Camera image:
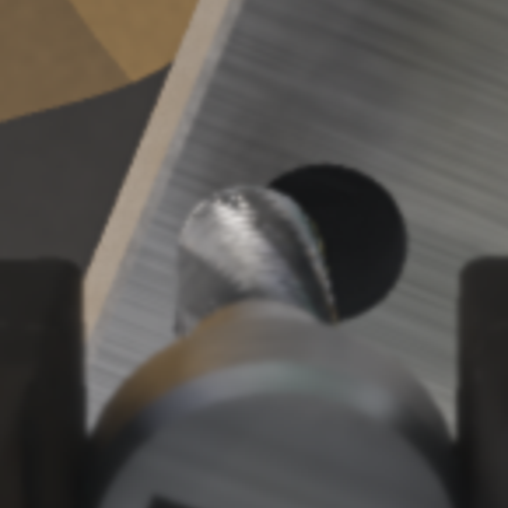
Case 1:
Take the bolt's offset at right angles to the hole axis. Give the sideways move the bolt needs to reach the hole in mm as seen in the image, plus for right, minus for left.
+5 mm

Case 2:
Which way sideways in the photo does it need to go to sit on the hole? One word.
right

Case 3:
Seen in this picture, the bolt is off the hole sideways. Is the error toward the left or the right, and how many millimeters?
Toward the left, 5 mm

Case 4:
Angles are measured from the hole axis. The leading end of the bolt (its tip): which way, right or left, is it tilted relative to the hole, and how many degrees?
Left, 2°

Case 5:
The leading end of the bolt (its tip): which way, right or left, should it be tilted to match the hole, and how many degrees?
Right, 2°

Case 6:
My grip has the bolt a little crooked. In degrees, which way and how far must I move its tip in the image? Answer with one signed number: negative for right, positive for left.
-2°
